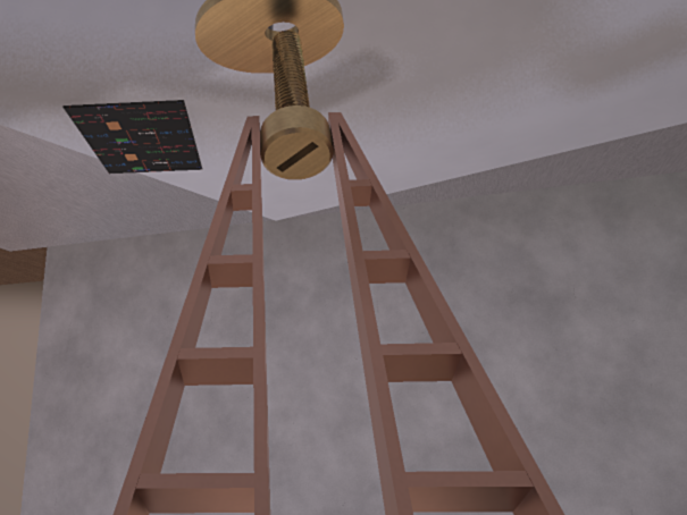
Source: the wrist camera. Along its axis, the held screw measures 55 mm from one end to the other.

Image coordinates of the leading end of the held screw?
(286, 42)
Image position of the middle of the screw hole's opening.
(281, 32)
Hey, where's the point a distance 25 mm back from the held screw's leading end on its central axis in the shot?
(290, 87)
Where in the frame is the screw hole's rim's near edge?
(280, 22)
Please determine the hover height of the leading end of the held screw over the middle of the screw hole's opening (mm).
5
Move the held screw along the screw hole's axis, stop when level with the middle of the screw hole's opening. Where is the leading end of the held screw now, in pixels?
(285, 29)
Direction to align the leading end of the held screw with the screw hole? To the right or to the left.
Left
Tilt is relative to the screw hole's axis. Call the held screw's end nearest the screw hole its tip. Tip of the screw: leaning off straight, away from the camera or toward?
Away
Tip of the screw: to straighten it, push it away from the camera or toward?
Toward
